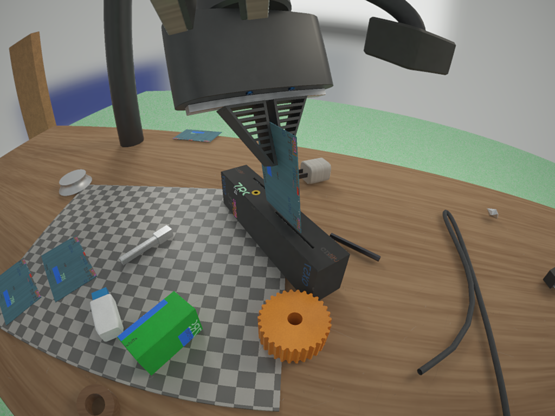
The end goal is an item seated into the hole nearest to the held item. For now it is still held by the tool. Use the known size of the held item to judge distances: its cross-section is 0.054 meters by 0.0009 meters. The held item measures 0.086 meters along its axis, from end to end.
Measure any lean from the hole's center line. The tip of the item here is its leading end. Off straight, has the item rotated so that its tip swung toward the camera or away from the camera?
Away from the camera

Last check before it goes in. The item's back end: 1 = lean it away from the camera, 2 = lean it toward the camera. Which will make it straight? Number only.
1

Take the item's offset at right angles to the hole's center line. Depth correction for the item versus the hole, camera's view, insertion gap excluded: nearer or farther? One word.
nearer

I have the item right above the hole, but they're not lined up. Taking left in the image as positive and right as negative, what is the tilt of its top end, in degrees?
6.3°

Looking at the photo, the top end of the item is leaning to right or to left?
left

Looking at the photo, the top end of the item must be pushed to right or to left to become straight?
right

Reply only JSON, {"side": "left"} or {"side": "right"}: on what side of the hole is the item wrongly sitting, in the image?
{"side": "left"}

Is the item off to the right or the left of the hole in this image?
The left
